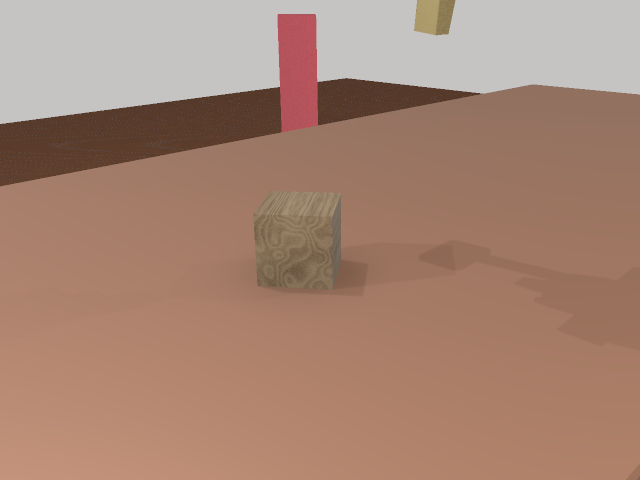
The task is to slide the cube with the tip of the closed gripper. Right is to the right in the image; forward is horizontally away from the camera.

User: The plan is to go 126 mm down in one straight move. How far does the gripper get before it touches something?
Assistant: All the way
